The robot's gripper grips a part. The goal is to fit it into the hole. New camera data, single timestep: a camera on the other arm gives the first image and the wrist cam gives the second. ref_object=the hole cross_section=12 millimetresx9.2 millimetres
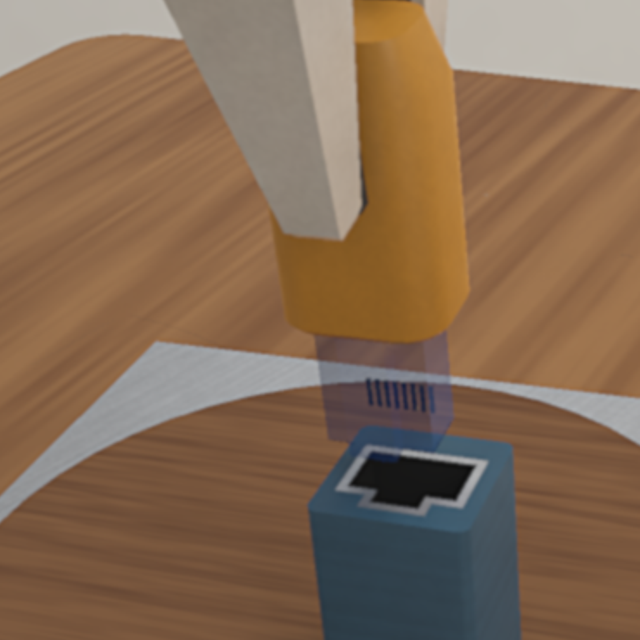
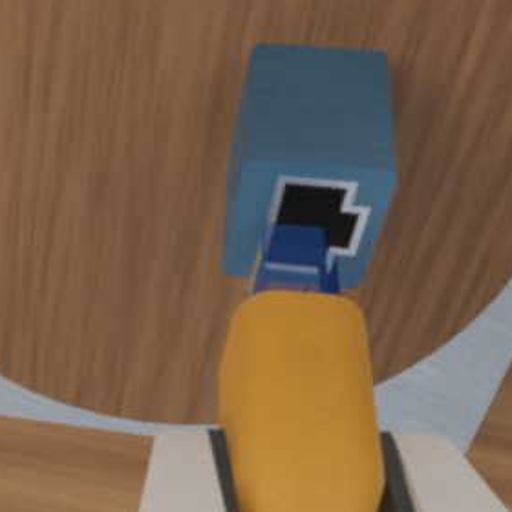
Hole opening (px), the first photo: [412, 475]
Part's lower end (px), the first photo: [391, 430]
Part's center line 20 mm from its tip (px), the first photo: [372, 262]
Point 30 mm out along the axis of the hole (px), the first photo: [391, 212]
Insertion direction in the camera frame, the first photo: [0.04, 0.87, 0.48]
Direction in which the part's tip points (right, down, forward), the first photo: [0.06, 0.85, 0.53]
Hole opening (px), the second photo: [304, 226]
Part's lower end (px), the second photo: [282, 263]
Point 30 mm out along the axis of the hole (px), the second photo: [304, 399]
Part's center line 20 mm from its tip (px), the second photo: [290, 377]
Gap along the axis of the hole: 4.0 mm
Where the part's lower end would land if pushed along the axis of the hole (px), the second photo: [282, 242]
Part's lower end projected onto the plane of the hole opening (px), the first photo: [394, 462]

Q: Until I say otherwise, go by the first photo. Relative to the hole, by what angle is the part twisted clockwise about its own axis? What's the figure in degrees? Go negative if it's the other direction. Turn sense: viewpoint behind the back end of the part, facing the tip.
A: 0

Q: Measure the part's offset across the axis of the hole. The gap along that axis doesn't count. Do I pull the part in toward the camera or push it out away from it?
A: Pull it in toward the camera, 2.8 mm.

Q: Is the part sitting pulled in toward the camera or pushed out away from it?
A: Pushed out away from the camera, 2.8 mm.

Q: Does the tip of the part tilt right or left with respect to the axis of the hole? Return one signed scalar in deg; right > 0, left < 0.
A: +1

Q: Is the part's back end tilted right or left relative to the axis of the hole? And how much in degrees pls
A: 1° left

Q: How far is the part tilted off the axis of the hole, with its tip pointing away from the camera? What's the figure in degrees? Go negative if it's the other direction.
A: +3

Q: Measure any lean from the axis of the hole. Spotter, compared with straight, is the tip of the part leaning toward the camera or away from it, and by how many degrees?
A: Away from the camera, 3°
